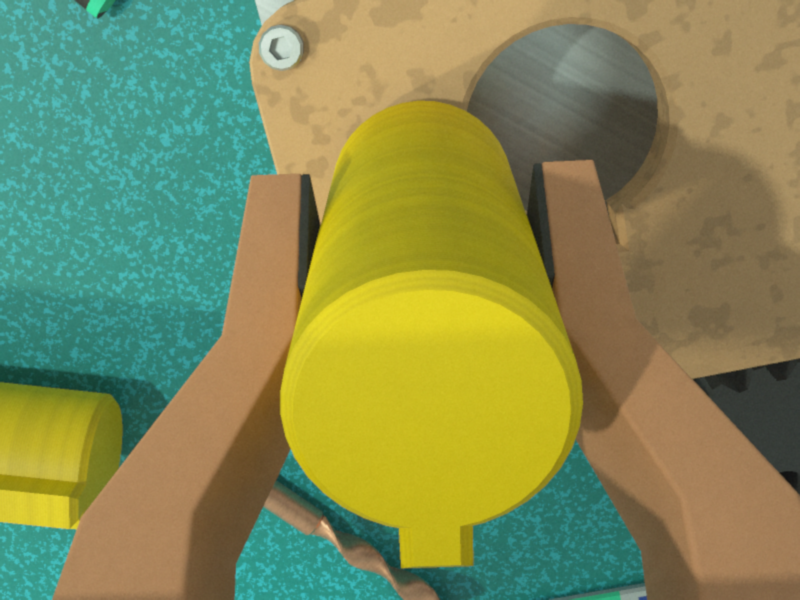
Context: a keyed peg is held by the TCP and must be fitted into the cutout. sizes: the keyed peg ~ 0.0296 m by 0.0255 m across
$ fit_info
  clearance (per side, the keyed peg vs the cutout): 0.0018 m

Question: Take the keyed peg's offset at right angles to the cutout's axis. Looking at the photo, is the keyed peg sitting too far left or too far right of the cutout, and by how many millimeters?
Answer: Too far left, 20.5 mm

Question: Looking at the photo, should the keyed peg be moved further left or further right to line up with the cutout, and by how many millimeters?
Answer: Further right, 20.5 mm

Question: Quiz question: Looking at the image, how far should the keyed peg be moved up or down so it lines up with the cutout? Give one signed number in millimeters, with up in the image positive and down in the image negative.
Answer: +7.9 mm

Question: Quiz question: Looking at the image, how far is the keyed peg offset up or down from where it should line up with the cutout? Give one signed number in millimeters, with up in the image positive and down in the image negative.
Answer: -7.9 mm

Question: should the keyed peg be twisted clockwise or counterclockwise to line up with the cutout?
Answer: counterclockwise

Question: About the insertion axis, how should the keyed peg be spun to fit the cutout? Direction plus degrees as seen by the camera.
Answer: CCW 10°

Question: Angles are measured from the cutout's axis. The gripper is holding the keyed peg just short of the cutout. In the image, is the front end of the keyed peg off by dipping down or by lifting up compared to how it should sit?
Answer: up
